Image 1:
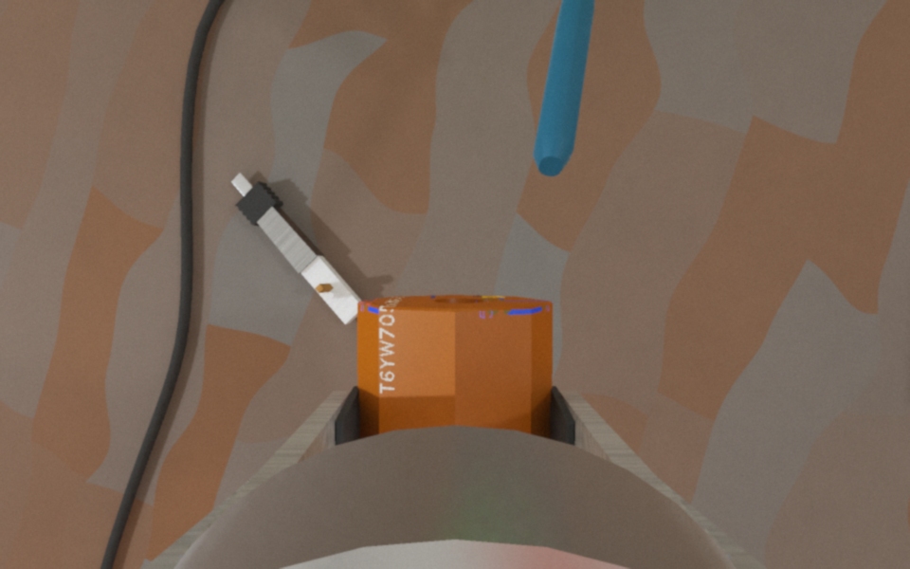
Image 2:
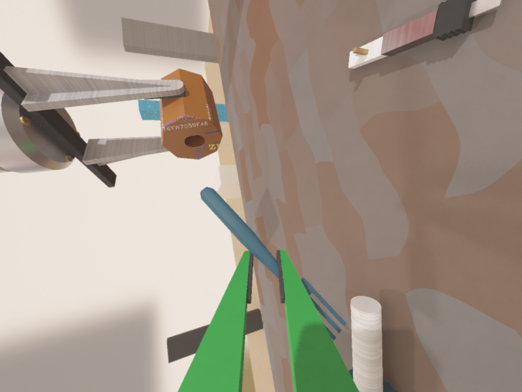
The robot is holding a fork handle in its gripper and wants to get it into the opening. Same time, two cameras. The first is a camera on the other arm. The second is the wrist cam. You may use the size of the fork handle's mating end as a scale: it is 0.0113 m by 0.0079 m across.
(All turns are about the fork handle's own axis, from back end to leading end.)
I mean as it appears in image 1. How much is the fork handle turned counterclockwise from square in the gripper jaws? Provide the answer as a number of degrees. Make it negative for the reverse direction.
10

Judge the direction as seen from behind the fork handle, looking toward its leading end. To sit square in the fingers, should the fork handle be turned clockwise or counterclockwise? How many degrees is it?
Counterclockwise, 10 degrees

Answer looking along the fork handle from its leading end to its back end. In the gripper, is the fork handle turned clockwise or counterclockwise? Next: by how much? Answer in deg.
Counterclockwise, 10 degrees
